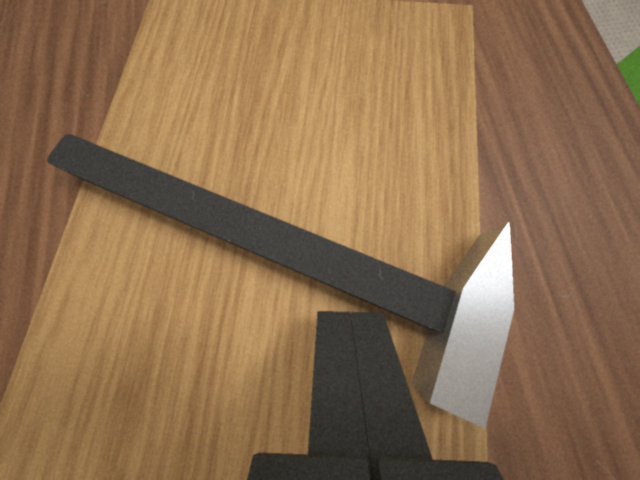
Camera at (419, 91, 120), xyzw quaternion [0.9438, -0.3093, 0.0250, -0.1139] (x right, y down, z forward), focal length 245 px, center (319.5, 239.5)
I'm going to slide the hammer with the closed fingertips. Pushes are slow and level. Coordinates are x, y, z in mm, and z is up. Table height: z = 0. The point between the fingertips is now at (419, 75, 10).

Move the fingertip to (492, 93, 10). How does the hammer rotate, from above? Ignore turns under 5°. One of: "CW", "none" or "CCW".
CW

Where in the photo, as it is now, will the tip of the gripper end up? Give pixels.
(447, 200)

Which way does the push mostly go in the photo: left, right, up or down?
up

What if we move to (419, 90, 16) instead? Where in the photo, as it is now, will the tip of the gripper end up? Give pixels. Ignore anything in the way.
(327, 297)
